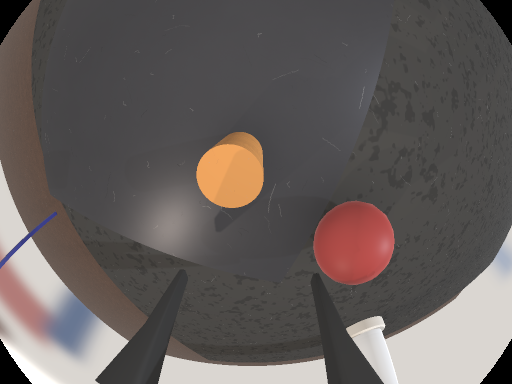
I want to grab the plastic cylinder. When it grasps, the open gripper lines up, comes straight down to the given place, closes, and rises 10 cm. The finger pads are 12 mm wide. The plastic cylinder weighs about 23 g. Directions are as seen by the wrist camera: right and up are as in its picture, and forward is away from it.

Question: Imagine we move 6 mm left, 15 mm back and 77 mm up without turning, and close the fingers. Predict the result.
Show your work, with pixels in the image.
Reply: Open fingertips: (165, 164) and (314, 163)
Their height above the table: 11 mm
Way in: clear.
The fingers overlap it by 30 mm from their tips.
Width at the pads: 27 mm
Once gripped, the pads press on it head-on.
Weight: about 23 g
Center of mass: (235, 163), 2 mm horizontally from the middle of where it's gripped
The pads can hold that.
Answer: It's held firmly, and lifts cleanly.
